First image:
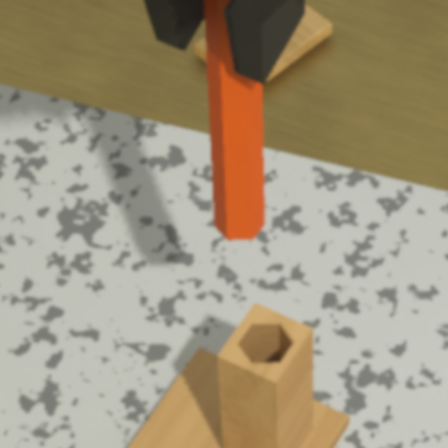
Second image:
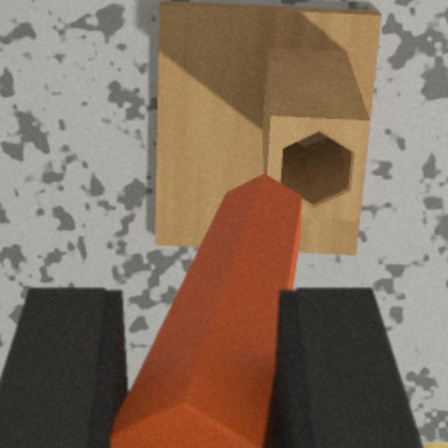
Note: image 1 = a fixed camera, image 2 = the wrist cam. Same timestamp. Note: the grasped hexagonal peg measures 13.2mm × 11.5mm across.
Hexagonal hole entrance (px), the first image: (265, 342)
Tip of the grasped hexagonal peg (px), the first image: (239, 226)
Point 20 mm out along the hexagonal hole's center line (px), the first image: (264, 298)
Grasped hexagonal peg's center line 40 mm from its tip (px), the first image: (235, 103)
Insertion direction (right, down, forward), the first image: [0.02, 0.58, 0.82]
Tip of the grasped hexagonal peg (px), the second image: (263, 215)
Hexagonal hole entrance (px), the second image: (315, 169)
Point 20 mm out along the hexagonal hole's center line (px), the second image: (322, 213)
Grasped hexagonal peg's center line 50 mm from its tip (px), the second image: (227, 336)
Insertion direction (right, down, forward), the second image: [0.05, -0.38, 0.92]
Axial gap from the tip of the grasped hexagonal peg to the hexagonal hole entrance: 36.7 mm
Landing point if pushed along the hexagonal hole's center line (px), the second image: (261, 134)
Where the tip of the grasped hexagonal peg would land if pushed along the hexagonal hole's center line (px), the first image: (243, 309)

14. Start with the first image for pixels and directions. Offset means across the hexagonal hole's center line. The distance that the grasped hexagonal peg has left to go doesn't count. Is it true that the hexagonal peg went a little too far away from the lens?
Yes

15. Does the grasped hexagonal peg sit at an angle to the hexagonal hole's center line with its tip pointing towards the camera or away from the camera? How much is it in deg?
Towards, 11°

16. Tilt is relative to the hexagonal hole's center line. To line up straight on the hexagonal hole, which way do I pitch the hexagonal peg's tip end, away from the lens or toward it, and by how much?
Away from the lens, 11°
